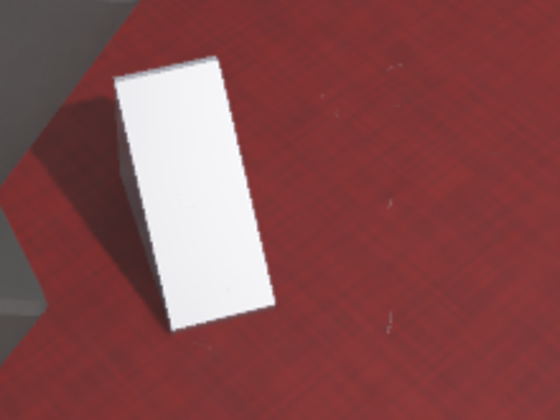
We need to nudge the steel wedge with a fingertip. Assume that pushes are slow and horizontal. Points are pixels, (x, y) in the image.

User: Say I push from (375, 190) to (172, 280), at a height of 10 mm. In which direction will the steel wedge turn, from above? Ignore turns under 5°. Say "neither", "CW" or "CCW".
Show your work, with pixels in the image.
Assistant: In the image, it goes mostly left.
The center of mass is at (185, 184). Projected to the push's height, it's at (185, 196).
The push's line passes below the center of mass.
Pushing left, below the center of mass, turns it clockwise.
Answer: CW
